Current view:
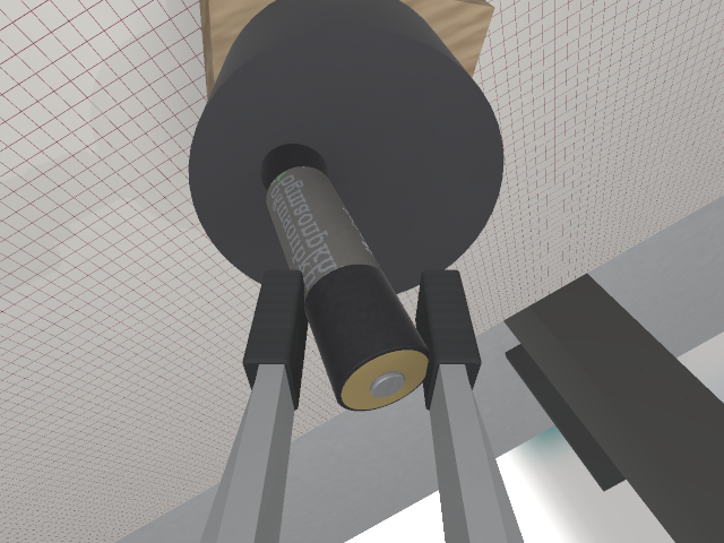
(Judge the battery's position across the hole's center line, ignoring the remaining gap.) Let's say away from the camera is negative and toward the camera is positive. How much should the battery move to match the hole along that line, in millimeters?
+3.1 mm

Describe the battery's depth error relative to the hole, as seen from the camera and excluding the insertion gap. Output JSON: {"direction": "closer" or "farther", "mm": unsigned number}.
{"direction": "farther", "mm": 3.1}

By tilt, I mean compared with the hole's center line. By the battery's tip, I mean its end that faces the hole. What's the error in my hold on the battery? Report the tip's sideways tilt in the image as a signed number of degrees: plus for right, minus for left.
-15°

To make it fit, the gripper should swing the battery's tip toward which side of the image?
Right

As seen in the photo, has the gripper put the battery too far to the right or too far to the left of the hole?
It has put it too far to the right.

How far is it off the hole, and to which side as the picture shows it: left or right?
1.7 mm to the right

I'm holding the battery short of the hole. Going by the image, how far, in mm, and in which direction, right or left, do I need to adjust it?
1.7 mm, left
